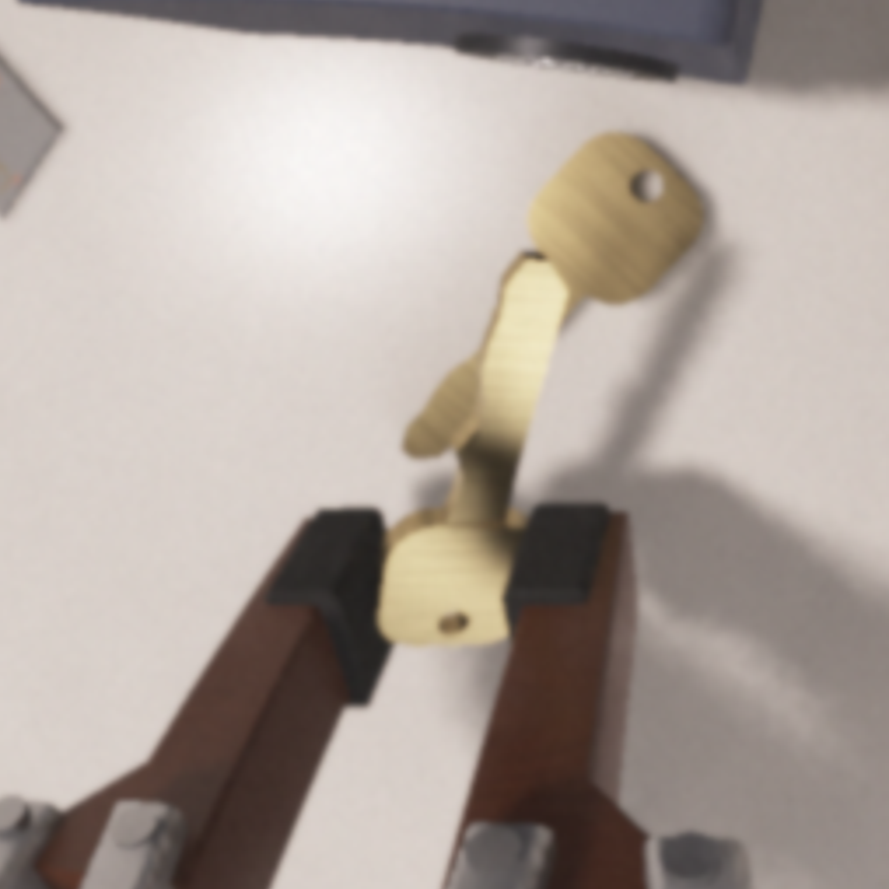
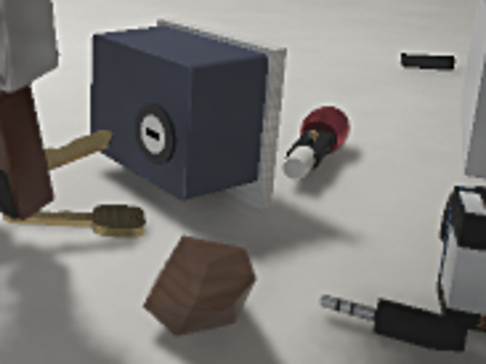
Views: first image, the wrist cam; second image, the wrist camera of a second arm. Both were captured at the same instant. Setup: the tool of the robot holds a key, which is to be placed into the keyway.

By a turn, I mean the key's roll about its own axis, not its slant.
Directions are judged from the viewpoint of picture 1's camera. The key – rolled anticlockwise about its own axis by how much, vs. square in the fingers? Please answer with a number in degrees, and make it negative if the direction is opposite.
27

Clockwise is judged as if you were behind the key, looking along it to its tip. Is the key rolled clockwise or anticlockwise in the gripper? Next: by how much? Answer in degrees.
27° clockwise

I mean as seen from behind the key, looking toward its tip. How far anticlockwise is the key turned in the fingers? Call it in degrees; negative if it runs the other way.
-27

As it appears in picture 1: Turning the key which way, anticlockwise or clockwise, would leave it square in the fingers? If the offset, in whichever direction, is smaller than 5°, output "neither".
clockwise
